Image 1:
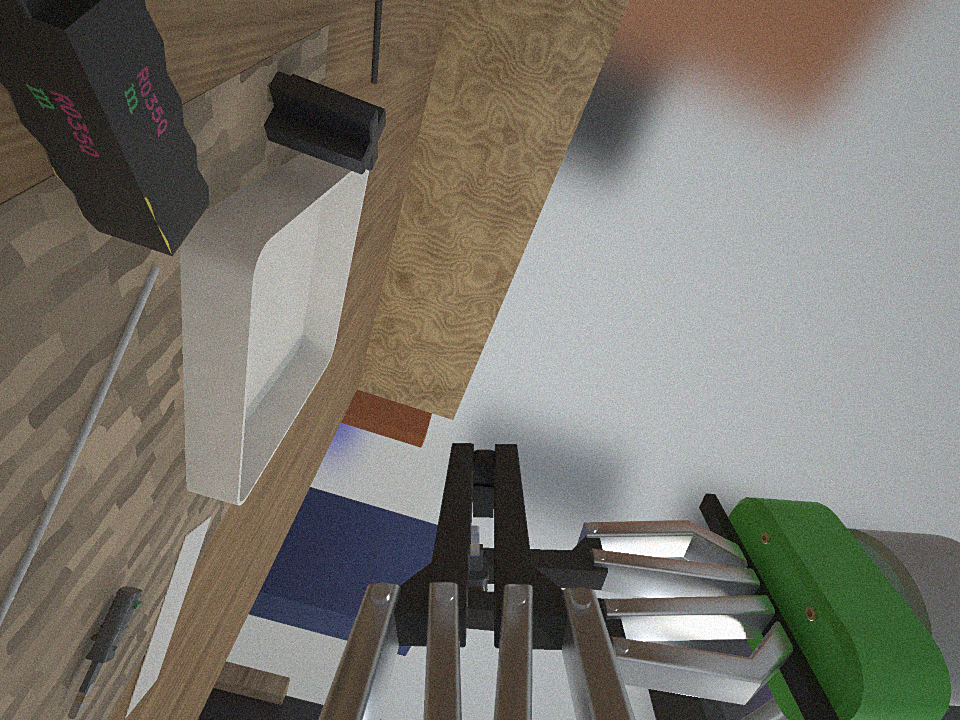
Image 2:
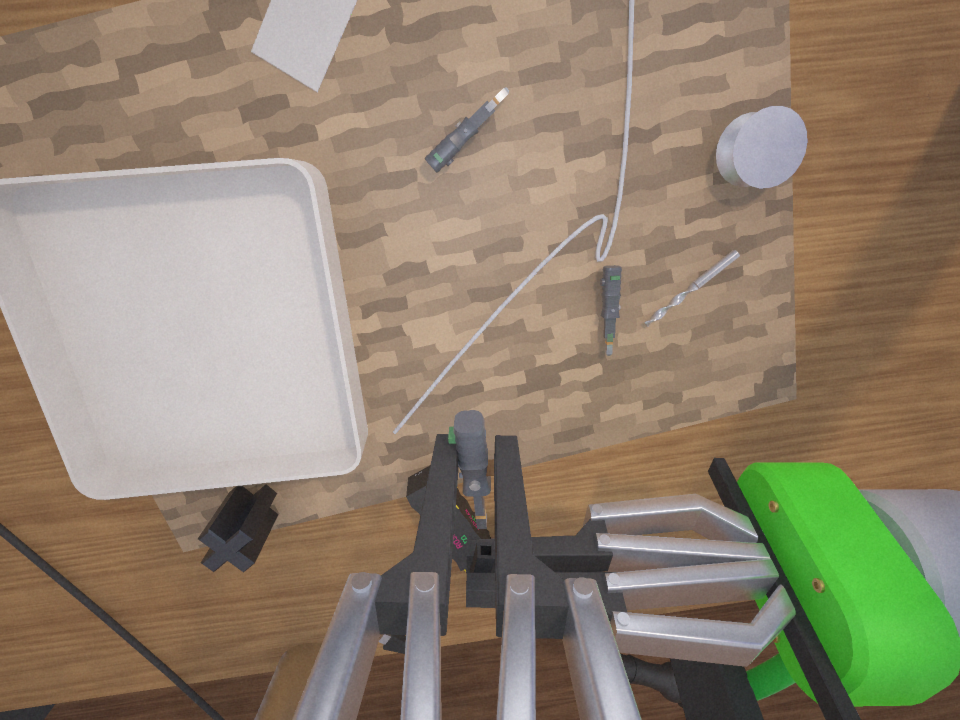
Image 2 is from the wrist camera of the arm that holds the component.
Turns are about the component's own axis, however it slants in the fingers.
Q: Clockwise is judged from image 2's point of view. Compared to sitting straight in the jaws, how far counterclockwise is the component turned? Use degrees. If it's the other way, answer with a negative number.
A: 0
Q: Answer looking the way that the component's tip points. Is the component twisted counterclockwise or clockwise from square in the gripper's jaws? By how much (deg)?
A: 0°
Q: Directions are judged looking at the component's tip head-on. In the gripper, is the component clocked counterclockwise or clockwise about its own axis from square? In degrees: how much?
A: 0°
